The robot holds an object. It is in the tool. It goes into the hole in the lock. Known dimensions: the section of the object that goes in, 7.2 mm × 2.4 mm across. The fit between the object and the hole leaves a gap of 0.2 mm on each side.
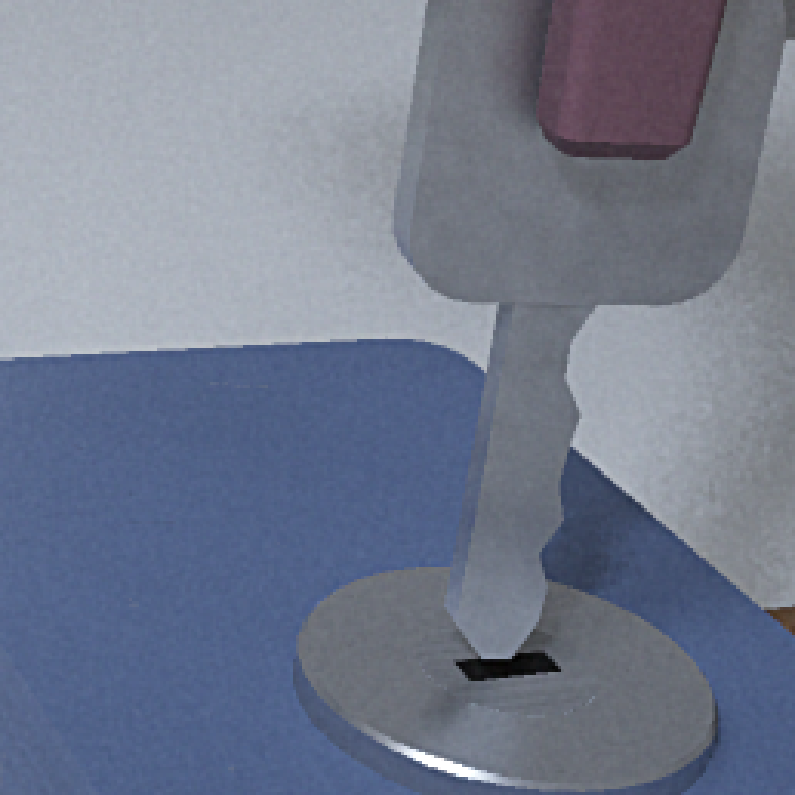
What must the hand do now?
Twist the object 8 deg counterclockwise, as seen from its rear end. Shift the object 1.5 mm right and 1.0 mm away from the camera. Then push it straight in.
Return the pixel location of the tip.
[490, 650]
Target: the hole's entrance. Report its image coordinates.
[508, 666]
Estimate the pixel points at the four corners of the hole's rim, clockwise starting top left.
[452, 662], [543, 651], [563, 671], [471, 682]
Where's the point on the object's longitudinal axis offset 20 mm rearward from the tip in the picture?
[537, 396]
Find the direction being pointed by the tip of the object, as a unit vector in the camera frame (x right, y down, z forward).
[-0.13, 0.93, 0.34]
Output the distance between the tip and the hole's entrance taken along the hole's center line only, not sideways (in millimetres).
1.5
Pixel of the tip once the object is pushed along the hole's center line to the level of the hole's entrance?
[486, 669]
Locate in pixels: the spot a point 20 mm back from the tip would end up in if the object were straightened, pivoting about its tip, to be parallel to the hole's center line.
[537, 396]
